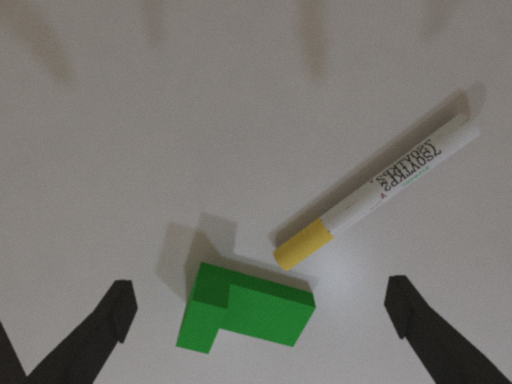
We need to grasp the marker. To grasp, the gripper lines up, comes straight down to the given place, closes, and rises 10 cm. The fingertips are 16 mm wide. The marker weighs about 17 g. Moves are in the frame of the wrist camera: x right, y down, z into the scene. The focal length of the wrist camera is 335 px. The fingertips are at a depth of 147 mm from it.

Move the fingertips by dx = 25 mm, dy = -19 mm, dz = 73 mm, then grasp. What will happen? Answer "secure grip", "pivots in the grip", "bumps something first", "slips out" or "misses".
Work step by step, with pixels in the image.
Open fingertips: [213, 231] and [381, 228]
Their height above the table: 7 mm
Way in: clear.
The fingers overlap it by 9 mm from their tips.
Width at the pads: 46 mm
Once gripped, the pads press on it head-on.
Weight: about 17 g
Center of mass: [365, 199], 32 mm horizontally from the middle of where it's gripped
The pads can hold that.
Answer: secure grip

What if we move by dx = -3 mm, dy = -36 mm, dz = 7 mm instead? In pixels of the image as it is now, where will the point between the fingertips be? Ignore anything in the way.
[253, 210]

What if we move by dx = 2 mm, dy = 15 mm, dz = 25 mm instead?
[262, 306]

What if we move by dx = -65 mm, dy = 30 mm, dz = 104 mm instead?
[171, 291]

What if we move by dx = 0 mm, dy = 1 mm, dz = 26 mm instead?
[259, 279]

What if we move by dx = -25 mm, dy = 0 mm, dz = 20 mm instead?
[209, 280]

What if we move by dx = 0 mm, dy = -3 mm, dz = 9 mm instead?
[260, 281]

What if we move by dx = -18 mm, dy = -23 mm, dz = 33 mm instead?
[226, 230]
